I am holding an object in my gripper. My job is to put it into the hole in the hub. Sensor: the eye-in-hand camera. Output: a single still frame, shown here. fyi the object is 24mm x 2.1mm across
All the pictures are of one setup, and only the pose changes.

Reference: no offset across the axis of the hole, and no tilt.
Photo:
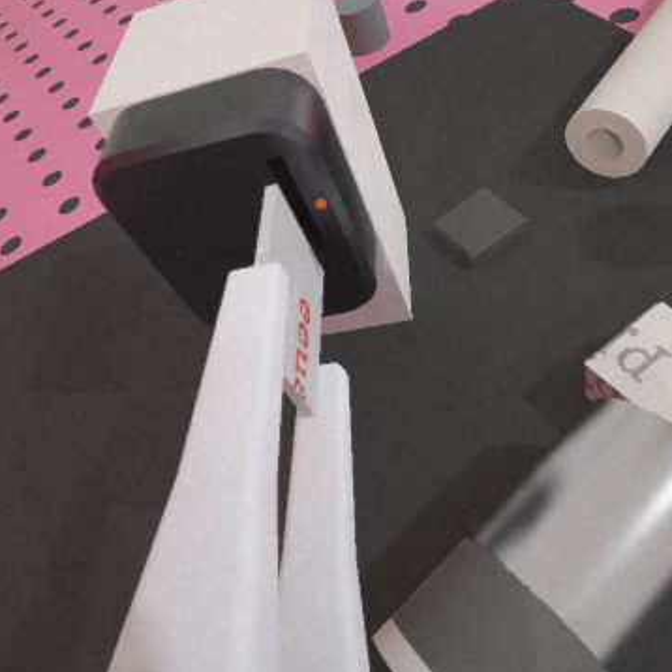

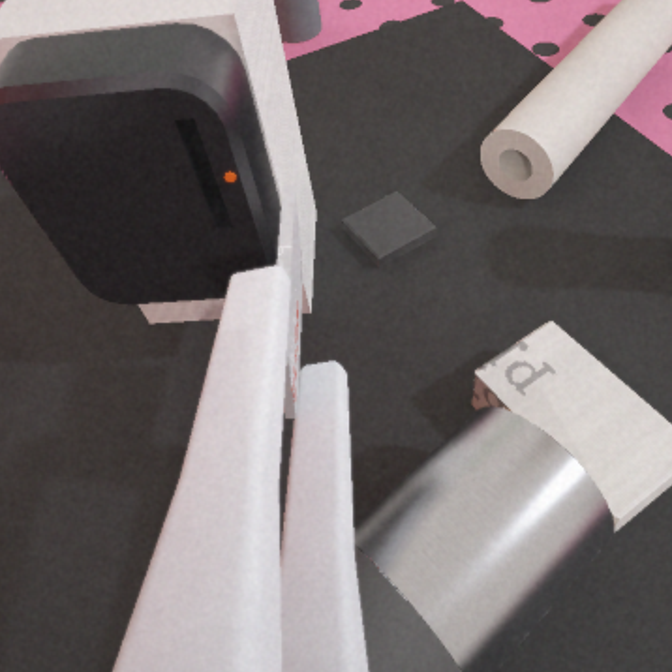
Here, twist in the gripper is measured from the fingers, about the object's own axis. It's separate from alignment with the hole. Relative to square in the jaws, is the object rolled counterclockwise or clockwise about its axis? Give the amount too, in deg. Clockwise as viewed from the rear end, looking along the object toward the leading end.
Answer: Clockwise, 18°
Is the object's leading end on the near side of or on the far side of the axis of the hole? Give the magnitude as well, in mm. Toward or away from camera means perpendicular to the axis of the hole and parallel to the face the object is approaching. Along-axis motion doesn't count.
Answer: Far side, 4.7 mm
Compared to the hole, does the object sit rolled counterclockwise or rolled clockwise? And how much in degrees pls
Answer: Clockwise, 6°
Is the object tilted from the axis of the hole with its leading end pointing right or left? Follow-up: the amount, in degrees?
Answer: Left, 1°
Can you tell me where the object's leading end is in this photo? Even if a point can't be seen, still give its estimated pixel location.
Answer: (293, 233)
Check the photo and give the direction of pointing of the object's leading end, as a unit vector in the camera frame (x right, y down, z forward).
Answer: [-0.02, -0.78, 0.63]

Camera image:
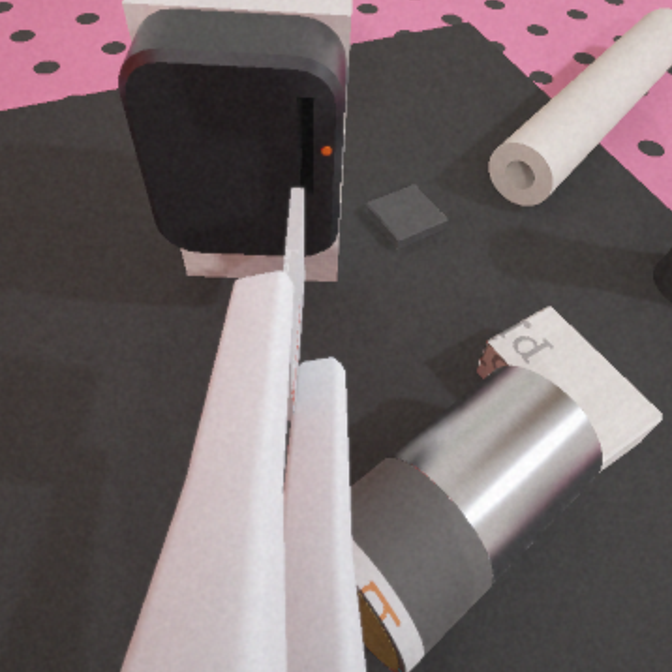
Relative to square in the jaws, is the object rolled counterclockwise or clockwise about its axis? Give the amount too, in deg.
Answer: Clockwise, 20°
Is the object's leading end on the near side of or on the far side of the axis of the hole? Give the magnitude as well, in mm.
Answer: Near side, 0.4 mm
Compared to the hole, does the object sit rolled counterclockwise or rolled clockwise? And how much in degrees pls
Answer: 0°
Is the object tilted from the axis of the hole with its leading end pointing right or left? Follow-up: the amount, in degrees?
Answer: 0°
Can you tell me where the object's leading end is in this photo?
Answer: (298, 236)
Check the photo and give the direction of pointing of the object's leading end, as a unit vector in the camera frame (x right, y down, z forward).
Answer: [0.01, -0.79, 0.62]

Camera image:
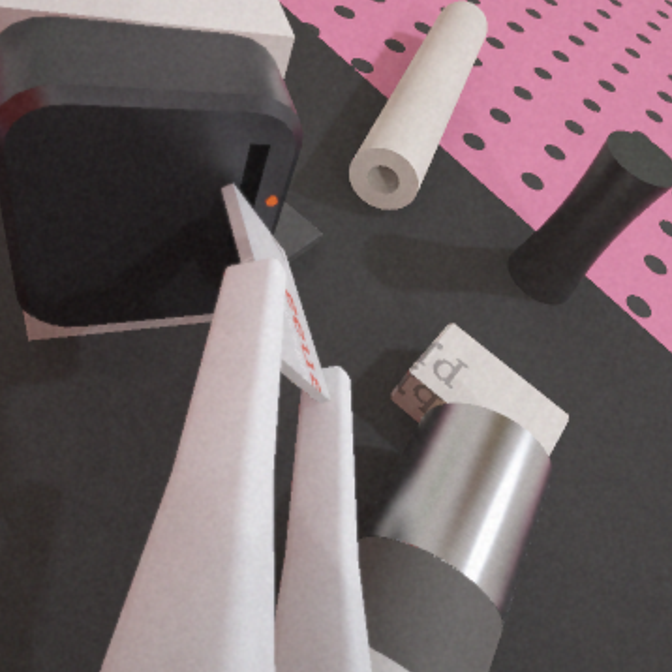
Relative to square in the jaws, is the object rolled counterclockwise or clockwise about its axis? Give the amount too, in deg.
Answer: Counterclockwise, 1°
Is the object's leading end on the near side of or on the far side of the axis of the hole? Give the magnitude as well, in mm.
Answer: Far side, 5.0 mm
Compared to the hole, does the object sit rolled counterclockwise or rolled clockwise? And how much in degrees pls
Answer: Counterclockwise, 35°
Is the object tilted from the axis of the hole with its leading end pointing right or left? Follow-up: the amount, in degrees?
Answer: Right, 1°
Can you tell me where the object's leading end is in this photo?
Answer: (255, 222)
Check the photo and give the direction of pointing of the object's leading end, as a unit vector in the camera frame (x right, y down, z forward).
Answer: [-0.30, -0.84, 0.46]

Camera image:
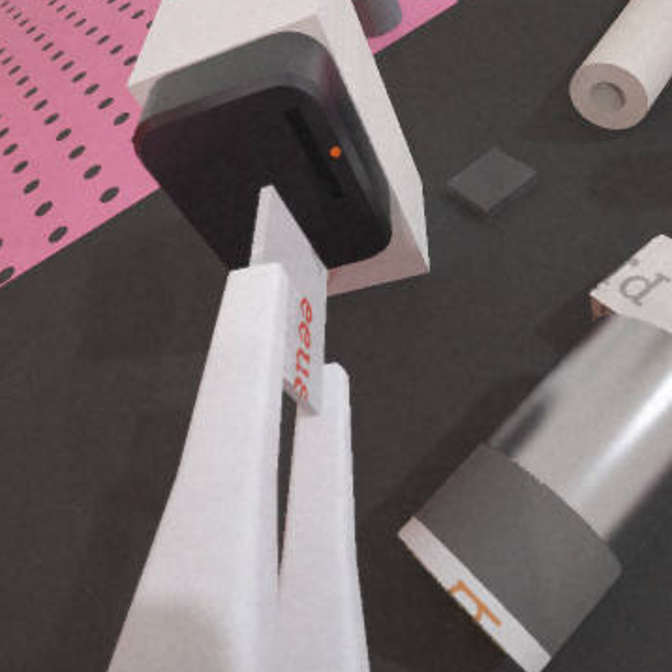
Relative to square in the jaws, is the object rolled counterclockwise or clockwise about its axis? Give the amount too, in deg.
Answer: Counterclockwise, 4°
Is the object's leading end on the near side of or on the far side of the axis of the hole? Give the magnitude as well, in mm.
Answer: Near side, 2.0 mm
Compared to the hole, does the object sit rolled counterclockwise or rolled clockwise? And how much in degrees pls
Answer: 0°
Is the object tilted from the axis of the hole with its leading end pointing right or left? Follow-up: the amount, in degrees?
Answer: 0°
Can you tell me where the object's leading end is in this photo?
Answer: (296, 232)
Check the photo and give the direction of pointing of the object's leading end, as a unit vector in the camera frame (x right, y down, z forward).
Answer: [0.01, -0.79, 0.62]

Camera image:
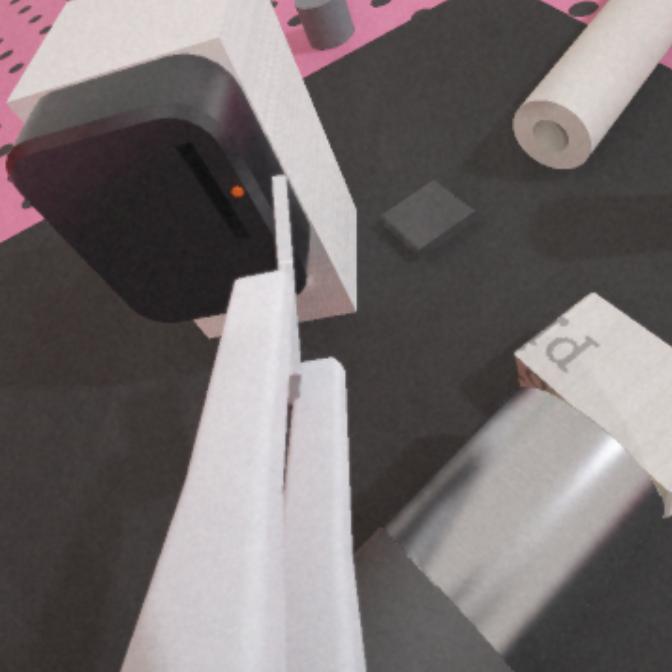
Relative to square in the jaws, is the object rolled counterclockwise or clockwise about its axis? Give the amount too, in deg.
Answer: Clockwise, 21°
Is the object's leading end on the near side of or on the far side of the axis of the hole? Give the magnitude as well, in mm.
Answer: Near side, 7.7 mm
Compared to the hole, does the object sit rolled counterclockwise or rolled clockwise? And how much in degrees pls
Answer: Clockwise, 21°
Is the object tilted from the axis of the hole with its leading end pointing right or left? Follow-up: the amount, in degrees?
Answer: Left, 11°
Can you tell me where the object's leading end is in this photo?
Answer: (280, 211)
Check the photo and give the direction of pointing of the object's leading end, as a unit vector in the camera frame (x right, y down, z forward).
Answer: [-0.10, -0.94, 0.33]

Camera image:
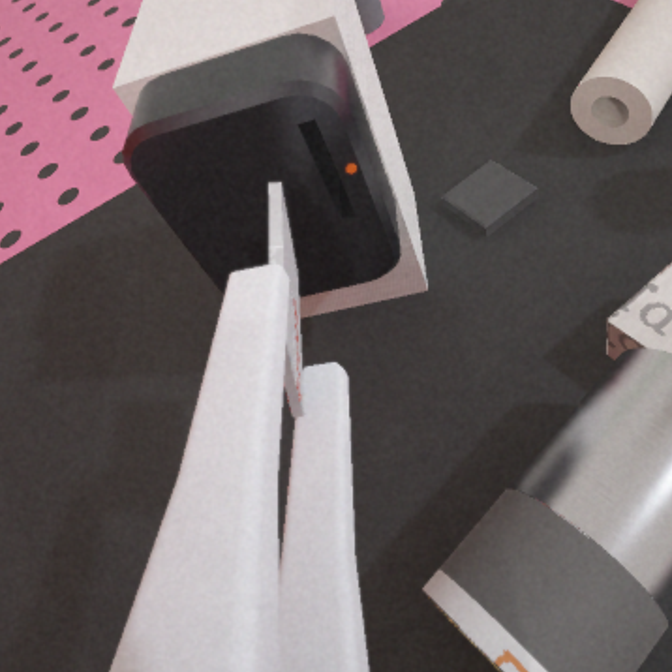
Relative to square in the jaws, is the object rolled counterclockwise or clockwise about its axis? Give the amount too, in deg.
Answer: Clockwise, 14°
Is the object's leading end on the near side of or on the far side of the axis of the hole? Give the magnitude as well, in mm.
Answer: Far side, 3.3 mm
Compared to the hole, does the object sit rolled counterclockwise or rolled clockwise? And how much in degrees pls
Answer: Clockwise, 14°
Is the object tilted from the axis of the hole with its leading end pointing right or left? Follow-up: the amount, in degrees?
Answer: Left, 3°
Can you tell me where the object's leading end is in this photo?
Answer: (284, 231)
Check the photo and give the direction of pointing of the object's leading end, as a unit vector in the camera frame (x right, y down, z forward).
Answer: [-0.09, -0.79, 0.61]

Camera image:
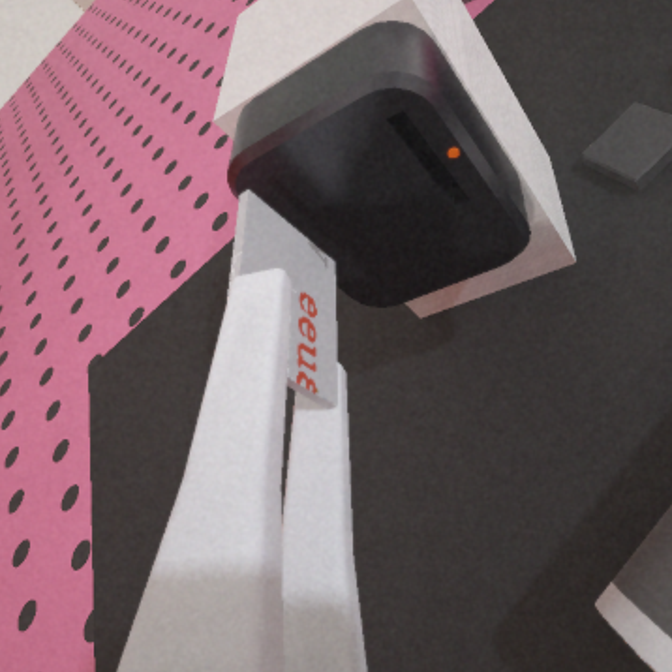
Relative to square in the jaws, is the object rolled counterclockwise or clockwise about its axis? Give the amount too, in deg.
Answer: Counterclockwise, 20°
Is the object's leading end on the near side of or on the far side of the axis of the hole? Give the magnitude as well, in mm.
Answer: Far side, 8.6 mm
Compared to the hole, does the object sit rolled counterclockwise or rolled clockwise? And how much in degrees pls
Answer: Counterclockwise, 2°
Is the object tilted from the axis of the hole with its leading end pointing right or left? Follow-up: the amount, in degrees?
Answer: Left, 3°
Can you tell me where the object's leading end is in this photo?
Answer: (290, 229)
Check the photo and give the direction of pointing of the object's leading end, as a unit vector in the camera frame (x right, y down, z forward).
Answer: [-0.03, -0.78, 0.62]
